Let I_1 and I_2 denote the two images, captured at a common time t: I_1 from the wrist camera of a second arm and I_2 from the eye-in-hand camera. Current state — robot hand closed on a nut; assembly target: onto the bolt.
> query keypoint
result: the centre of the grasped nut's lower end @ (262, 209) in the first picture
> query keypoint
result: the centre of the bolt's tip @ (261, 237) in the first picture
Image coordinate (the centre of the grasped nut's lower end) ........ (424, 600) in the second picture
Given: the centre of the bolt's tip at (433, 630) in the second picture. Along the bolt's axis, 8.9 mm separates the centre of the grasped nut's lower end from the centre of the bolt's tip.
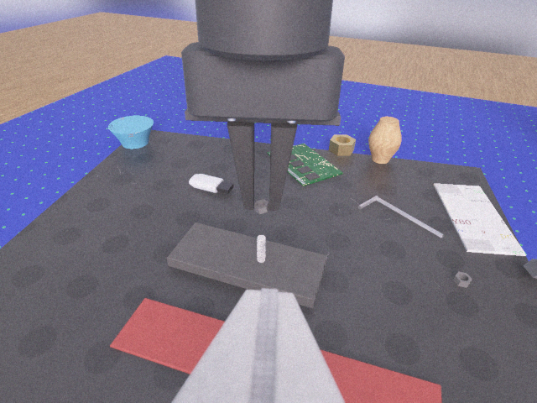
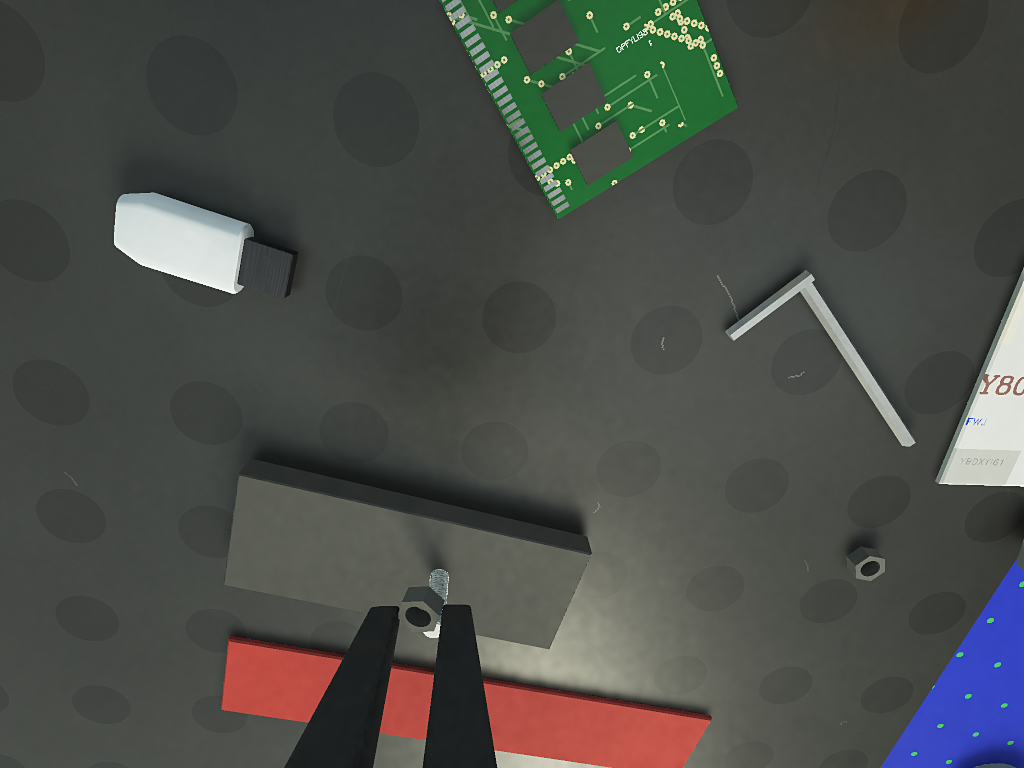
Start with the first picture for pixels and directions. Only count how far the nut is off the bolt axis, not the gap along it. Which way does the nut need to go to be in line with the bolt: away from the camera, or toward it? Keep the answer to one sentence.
It needs to go toward the camera.
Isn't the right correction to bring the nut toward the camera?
Yes
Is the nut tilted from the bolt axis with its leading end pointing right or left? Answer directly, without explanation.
right
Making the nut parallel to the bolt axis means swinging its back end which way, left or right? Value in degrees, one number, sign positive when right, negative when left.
12
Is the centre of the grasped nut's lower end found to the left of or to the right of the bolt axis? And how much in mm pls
right, 0.6 mm
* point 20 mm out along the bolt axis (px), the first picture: (261, 214)
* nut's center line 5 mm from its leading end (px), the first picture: (261, 204)
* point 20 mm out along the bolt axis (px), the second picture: (425, 697)
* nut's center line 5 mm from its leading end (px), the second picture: (418, 616)
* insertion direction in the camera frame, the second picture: [-0.03, -0.37, 0.93]
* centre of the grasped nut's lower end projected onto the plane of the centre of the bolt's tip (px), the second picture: (428, 575)
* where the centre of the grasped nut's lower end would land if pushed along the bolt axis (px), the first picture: (262, 219)
